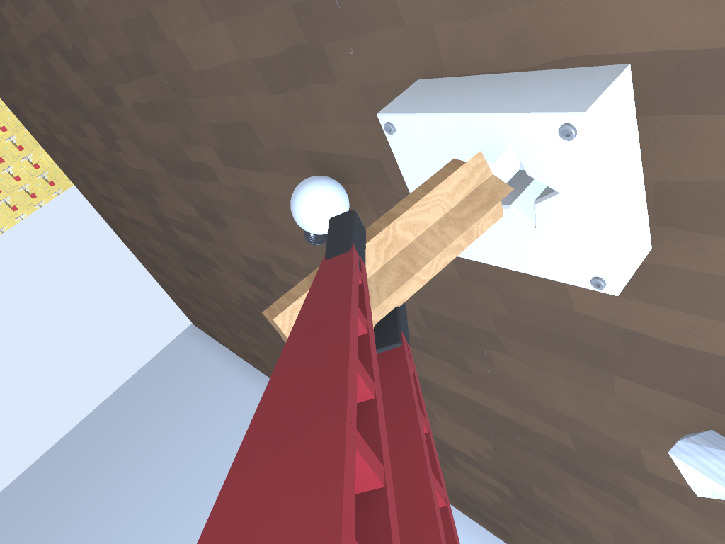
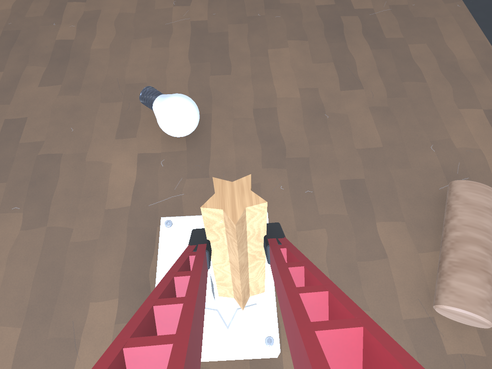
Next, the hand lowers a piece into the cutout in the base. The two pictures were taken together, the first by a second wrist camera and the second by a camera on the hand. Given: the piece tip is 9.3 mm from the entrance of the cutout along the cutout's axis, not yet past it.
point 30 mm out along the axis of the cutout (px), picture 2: (223, 279)
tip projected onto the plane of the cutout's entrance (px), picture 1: (499, 166)
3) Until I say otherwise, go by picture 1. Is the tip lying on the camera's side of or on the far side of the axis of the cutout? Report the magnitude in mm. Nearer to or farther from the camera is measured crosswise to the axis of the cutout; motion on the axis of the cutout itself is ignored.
4.4 mm to the camera's side
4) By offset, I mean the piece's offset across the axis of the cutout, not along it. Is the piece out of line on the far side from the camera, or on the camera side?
On the camera side, 4.4 mm.
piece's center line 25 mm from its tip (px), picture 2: (239, 265)
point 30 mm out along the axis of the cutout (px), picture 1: (458, 242)
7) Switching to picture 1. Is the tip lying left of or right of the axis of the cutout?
left
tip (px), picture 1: (483, 182)
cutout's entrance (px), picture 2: (227, 295)
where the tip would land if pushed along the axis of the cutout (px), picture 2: (241, 291)
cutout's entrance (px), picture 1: (509, 187)
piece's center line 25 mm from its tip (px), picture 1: (429, 227)
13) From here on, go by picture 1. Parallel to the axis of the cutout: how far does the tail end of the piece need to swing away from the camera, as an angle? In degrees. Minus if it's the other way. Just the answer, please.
-7.1
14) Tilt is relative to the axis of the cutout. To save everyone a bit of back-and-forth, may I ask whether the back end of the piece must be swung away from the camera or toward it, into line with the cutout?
Toward
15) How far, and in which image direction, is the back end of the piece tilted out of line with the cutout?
5.4° to the left
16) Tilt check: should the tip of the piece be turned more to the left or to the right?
left
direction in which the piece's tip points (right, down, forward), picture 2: [0.03, 0.65, 0.76]
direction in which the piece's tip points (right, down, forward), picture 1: [0.74, -0.62, 0.26]
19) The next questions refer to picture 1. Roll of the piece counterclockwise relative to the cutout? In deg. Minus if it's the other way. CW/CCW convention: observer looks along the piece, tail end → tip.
1.9
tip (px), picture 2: (241, 287)
